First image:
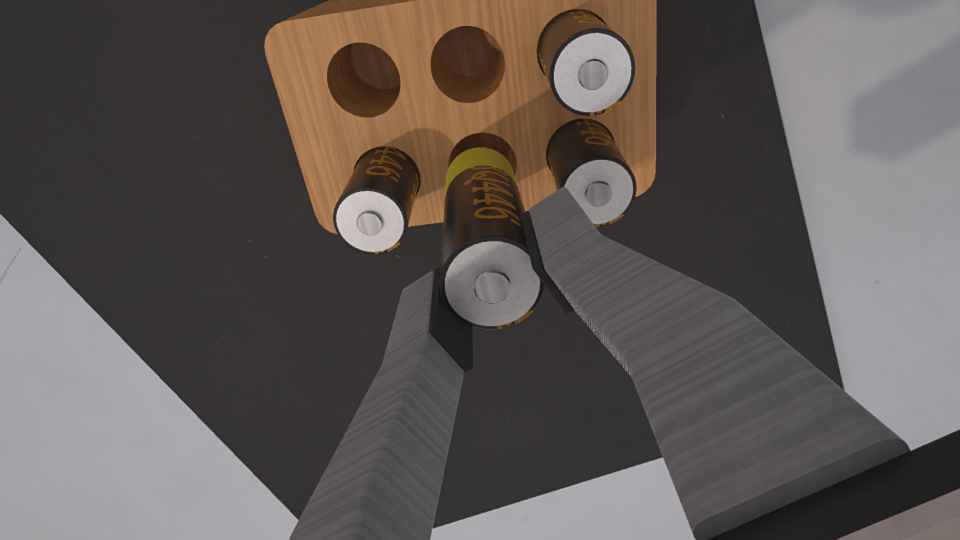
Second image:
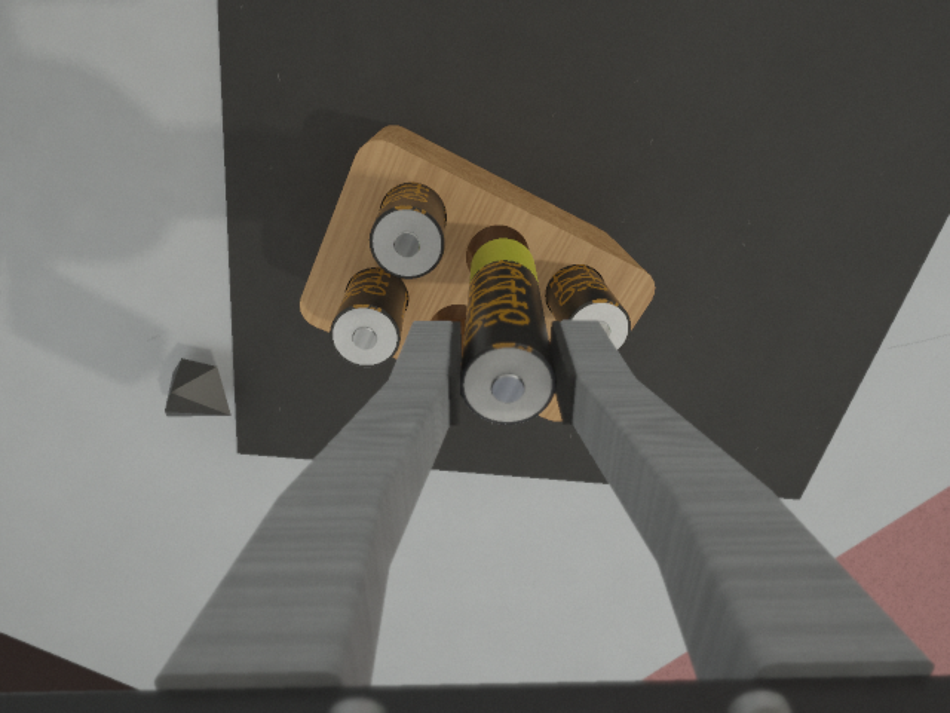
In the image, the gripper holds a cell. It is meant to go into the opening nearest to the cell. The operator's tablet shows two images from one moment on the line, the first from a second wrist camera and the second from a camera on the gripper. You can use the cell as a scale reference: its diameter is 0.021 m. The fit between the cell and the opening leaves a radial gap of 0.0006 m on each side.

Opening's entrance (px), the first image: (482,166)
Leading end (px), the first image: (480,180)
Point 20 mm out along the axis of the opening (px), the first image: (482,189)
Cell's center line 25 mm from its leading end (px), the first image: (483,208)
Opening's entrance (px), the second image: (497,256)
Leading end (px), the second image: (503,269)
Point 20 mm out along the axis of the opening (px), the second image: (503,275)
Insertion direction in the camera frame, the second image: [-0.07, -0.44, 0.89]
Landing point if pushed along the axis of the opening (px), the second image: (499,257)
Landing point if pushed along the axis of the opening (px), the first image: (480,166)

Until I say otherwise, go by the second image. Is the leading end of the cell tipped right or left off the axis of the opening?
Right

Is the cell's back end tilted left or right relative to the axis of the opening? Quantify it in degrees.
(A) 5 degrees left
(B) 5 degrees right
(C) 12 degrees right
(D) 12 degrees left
A

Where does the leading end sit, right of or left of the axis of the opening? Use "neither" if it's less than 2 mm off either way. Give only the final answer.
neither

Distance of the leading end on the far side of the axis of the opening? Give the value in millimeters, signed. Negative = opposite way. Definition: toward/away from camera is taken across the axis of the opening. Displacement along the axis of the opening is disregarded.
0.5

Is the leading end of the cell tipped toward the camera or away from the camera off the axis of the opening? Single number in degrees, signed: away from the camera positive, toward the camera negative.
-1
